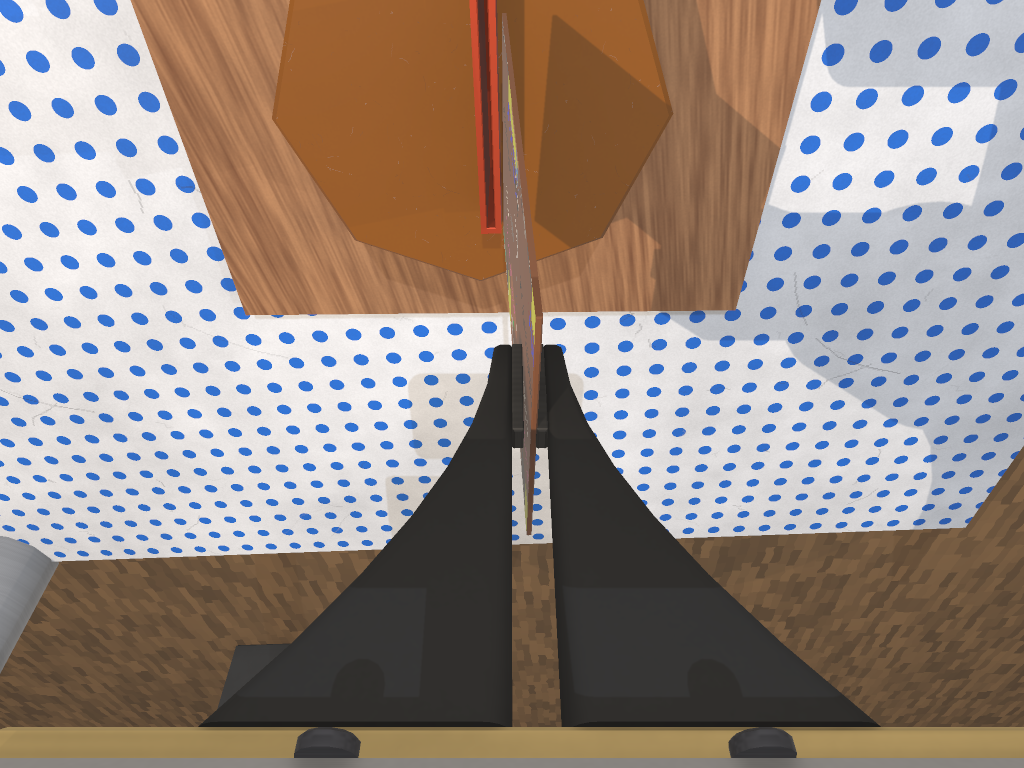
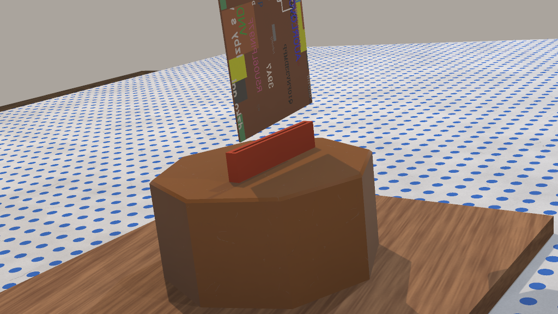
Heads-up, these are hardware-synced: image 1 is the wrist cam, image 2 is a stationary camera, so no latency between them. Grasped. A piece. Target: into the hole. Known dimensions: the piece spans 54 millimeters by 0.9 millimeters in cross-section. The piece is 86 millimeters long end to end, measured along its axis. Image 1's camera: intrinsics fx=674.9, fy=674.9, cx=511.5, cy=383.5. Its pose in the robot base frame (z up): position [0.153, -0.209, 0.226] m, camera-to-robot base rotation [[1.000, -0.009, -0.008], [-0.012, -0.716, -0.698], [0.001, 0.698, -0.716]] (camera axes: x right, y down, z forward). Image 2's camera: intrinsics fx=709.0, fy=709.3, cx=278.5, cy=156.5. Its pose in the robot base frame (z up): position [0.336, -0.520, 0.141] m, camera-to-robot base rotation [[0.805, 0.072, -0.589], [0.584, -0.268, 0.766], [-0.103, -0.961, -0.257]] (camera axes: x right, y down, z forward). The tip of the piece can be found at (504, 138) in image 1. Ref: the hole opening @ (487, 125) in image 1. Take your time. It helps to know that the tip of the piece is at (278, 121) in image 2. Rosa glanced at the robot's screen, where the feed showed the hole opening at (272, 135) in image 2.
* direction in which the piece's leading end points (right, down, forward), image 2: [0.12, 0.92, 0.36]
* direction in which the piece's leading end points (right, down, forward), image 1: [-0.06, -0.77, 0.64]
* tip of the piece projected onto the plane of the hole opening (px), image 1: (505, 125)
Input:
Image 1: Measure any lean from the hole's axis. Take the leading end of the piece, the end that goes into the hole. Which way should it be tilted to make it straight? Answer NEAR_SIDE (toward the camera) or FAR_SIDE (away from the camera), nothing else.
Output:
FAR_SIDE
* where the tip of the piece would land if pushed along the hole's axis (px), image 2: (279, 136)
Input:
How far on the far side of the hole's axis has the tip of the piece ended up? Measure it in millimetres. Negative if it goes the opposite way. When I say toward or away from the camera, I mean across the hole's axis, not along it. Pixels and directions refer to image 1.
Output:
-0.3
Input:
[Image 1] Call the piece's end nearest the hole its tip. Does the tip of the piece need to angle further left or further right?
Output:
Further right
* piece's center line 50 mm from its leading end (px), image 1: (518, 285)
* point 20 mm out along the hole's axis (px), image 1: (484, 165)
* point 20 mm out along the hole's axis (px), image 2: (267, 91)
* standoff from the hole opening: 6.9 mm
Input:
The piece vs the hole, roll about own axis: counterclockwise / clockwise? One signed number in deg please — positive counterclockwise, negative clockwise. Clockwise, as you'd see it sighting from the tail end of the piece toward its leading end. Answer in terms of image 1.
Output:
-0.7
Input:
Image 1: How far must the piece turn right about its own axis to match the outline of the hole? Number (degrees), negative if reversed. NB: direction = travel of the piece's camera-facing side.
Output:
-0.7
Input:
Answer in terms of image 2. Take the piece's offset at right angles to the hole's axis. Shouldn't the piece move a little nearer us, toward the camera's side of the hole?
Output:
No
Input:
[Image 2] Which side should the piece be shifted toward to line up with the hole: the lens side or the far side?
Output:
the far side
